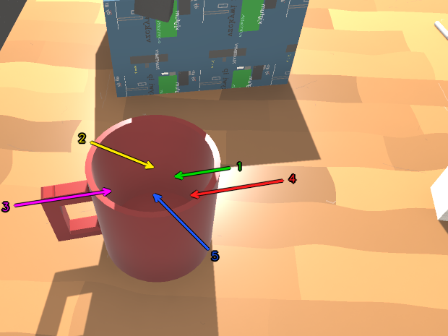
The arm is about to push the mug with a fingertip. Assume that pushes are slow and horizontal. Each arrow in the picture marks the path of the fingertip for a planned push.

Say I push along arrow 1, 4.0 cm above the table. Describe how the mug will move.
It slides, and turns counterclockwise by about 10° (seen from above).

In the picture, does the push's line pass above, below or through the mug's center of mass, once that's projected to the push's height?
Above it

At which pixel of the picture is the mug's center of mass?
[146, 208]

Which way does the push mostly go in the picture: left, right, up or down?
left

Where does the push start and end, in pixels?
From [229, 168] to [175, 176]
